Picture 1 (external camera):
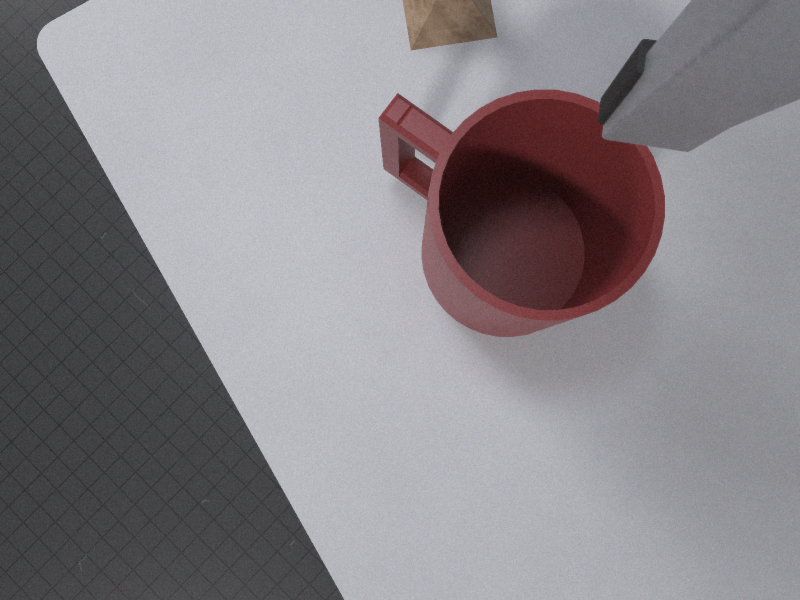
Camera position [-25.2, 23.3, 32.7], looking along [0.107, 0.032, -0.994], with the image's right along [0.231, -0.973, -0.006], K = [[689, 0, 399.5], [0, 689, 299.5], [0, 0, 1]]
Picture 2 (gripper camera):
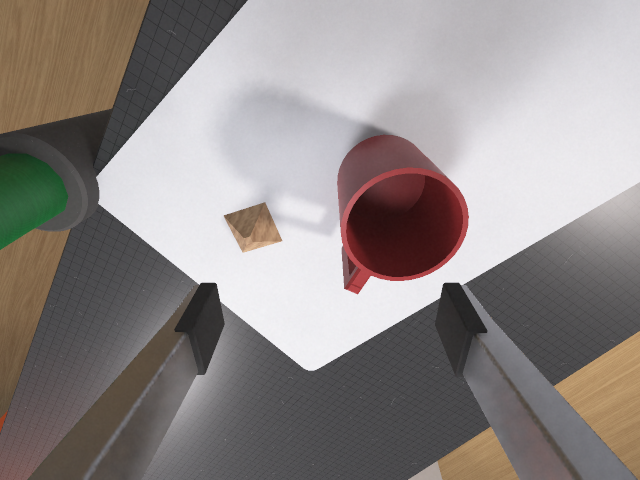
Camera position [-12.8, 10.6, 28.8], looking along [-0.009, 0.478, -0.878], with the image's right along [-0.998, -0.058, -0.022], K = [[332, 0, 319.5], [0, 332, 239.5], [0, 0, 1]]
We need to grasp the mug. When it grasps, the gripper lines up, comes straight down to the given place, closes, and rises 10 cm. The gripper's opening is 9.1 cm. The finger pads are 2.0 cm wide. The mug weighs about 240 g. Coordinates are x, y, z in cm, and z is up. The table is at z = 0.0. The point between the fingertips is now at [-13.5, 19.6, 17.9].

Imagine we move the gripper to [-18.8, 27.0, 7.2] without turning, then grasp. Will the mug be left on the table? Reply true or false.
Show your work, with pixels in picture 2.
Open fingertips: [331, 294] and [444, 294]
Their height above the table: 7.2 cm
Way in: clear.
The fingers overlap it by 1.0 cm from their tips.
They only catch its edge, so the first finger pushes it aside.
Answer: true
